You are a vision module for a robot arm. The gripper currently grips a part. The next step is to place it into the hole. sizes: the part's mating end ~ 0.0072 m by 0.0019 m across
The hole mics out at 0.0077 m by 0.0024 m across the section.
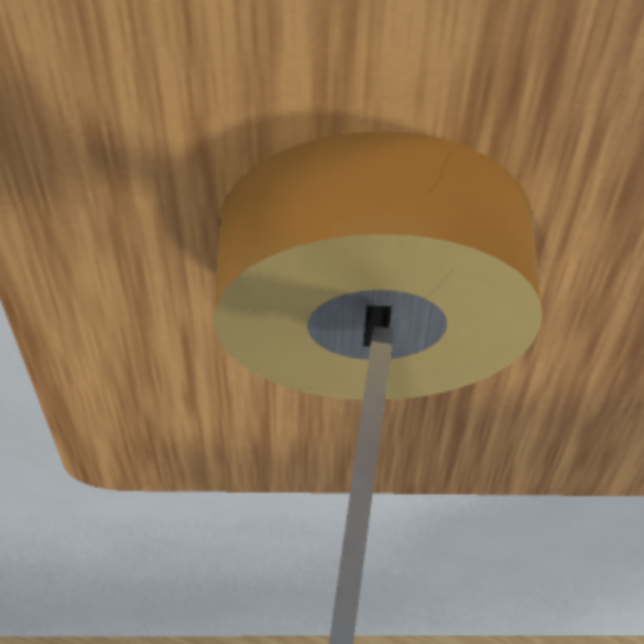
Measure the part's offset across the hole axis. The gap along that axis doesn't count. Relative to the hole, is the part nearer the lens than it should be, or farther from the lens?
Nearer
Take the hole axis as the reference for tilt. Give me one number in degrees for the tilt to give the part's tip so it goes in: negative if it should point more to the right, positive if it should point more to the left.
+8°
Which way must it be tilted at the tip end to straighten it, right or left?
left
